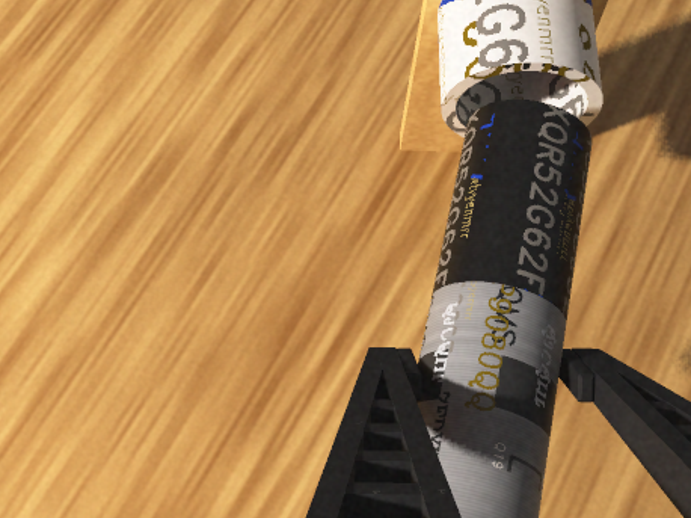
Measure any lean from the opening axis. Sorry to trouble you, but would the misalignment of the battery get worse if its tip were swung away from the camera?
Yes

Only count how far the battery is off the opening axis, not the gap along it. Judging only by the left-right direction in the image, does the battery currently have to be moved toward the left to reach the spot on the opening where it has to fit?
Yes

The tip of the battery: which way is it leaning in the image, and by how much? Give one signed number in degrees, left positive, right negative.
-11.8°

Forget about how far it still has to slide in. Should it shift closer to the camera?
No

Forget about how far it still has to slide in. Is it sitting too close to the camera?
Yes
